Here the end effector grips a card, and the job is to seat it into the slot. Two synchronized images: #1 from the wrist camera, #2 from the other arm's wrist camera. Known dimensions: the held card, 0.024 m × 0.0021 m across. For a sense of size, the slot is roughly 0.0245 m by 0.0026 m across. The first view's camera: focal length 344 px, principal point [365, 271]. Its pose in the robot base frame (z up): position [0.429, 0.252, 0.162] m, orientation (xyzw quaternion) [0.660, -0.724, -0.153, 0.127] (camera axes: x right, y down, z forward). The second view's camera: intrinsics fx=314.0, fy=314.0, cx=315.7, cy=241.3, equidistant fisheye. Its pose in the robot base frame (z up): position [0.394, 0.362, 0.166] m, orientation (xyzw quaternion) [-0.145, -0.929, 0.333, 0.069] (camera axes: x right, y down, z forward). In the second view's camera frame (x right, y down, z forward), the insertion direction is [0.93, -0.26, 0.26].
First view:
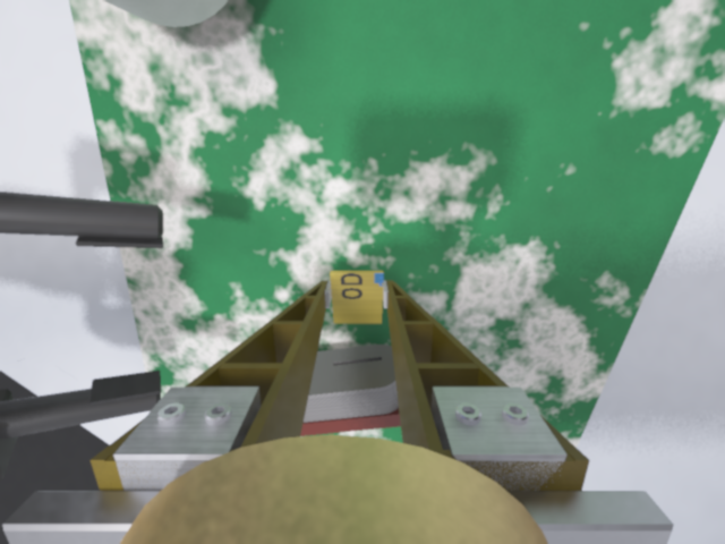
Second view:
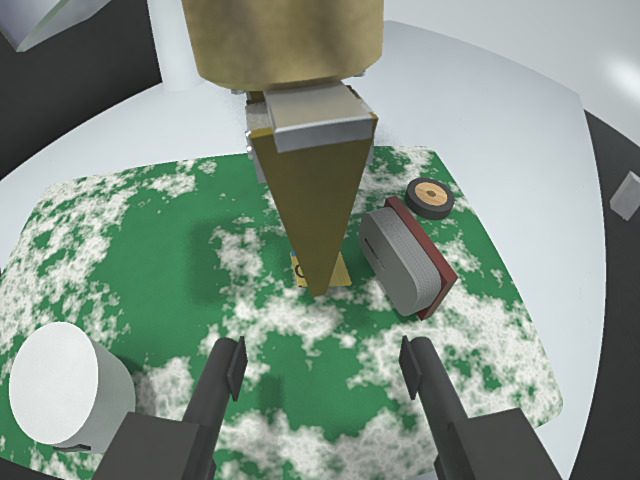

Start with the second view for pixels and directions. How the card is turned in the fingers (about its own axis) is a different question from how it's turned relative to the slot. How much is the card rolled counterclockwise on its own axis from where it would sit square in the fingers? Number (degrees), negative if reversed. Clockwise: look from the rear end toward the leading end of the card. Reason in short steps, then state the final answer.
Across its leading end, its midline runs from [340, 252] to [351, 284]
Square in the fingers, that would run from [340, 252] to [351, 284]
So it's rolled about 0°
Final answer: 0

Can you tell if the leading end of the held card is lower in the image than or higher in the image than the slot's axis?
Lower

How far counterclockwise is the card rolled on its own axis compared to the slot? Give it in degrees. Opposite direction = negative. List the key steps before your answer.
Across its leading end, its midline runs from [340, 252] to [351, 284]
Matched to the slot, that would run from [340, 252] to [351, 284]
So it's rolled about 0°
Final answer: 0

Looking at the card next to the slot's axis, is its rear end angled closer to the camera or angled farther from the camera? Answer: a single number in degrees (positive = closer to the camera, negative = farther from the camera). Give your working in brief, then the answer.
If it were straight, the card would be seen about 71° from end-on
It's seen about 64° from end-on
Its rear end leans 71 - 64 = 7° closer to the camera, so its leading end points farther from the camera
Final answer: 7

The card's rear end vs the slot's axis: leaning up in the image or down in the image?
Up

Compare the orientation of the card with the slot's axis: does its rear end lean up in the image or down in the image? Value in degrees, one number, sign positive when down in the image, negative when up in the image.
-15

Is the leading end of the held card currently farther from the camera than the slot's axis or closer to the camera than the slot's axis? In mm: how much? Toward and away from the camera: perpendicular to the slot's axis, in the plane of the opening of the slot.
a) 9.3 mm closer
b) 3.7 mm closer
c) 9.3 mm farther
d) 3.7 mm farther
c

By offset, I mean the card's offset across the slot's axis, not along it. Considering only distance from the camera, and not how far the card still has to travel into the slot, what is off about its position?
It is too far from the camera

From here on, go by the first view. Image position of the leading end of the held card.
[357, 322]

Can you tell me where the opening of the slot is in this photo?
[357, 361]

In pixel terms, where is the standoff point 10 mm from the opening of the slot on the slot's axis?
[354, 344]

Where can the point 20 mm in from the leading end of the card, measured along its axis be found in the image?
[357, 292]

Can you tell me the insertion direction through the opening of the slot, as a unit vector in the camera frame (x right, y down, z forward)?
[0.15, 0.91, 0.38]

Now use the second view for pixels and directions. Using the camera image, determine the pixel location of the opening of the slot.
[374, 253]

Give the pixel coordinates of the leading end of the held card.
[345, 268]

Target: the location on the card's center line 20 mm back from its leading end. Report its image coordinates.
[314, 268]

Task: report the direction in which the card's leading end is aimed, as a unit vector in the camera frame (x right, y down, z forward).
[0.94, 0.02, 0.35]

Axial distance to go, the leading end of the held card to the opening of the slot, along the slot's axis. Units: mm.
16.6 mm

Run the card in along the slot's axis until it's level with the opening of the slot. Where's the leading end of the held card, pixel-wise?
[369, 260]

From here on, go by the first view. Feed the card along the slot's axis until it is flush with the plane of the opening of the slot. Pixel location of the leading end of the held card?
[362, 349]
